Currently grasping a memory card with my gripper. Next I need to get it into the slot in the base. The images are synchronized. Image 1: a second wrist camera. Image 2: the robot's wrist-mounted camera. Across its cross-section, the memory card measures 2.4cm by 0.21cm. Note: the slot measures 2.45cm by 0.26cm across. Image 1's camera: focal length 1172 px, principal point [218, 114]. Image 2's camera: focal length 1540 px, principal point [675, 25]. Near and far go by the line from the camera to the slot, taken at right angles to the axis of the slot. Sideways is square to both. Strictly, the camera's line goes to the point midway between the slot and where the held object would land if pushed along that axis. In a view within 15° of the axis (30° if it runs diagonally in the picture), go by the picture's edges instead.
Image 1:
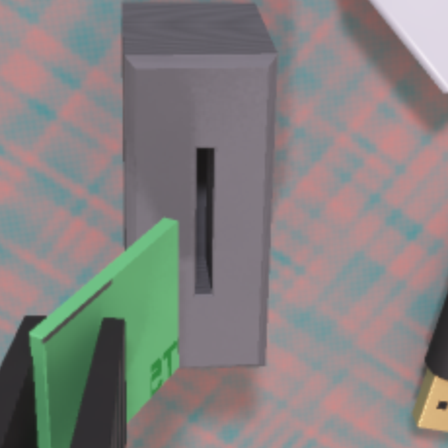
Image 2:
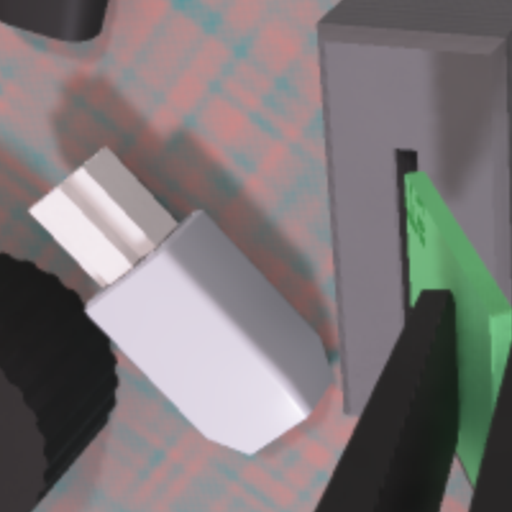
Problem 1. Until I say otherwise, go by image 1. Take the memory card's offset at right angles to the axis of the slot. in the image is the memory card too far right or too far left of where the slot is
too far left
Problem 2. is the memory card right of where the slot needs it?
no
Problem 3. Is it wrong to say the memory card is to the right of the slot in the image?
Yes
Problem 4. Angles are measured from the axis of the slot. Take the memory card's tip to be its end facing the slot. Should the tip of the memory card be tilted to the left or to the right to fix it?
The tip should be tilted to the left.
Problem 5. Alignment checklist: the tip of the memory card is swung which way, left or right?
right
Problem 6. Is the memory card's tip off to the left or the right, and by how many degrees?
The right, 32°
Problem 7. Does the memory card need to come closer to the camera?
Yes.
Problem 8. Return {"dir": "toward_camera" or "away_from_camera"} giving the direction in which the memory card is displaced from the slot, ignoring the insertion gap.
{"dir": "away_from_camera"}
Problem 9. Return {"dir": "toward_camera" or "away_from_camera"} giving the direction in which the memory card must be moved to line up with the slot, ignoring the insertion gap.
{"dir": "toward_camera"}
